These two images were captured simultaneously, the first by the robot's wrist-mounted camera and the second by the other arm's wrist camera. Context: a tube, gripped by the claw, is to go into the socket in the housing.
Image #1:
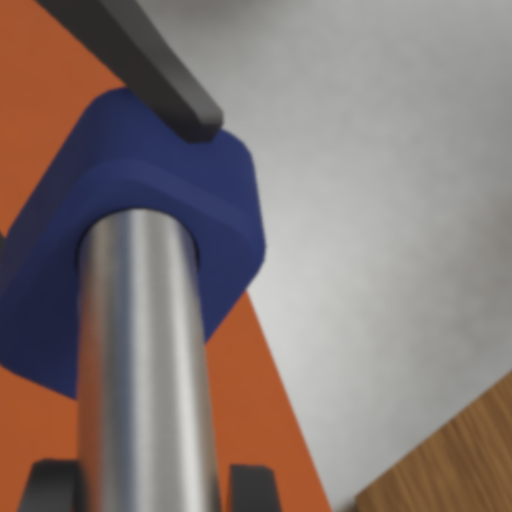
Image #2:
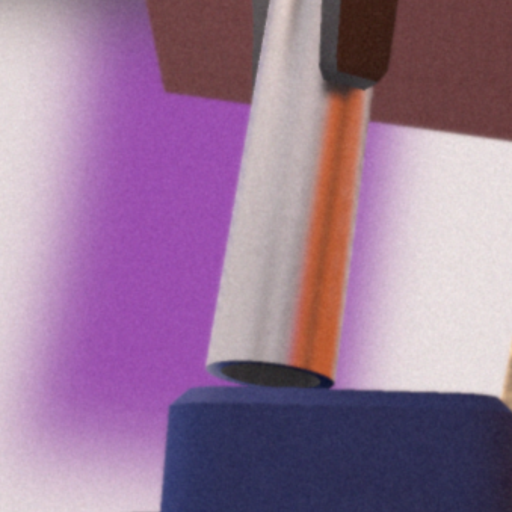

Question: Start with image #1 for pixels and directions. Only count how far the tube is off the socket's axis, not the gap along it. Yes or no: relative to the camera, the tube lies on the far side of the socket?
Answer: No
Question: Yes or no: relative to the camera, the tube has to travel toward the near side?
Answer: No
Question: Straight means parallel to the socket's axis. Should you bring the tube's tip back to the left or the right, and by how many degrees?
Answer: The right, 3°
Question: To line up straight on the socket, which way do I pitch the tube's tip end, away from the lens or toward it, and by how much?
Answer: Away from the lens, 7°
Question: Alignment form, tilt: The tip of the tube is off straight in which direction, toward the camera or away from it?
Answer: The tip is off straight by 7° toward the camera.
